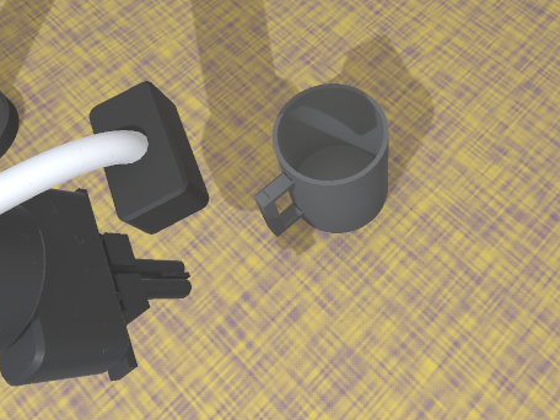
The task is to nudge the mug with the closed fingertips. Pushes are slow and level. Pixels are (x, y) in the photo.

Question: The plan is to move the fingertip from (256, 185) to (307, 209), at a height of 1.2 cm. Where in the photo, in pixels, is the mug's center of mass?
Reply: (330, 170)

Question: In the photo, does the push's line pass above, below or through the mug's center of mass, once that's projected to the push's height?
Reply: Below it

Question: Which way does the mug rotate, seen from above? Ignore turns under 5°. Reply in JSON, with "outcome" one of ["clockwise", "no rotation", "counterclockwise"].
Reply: {"outcome": "counterclockwise"}
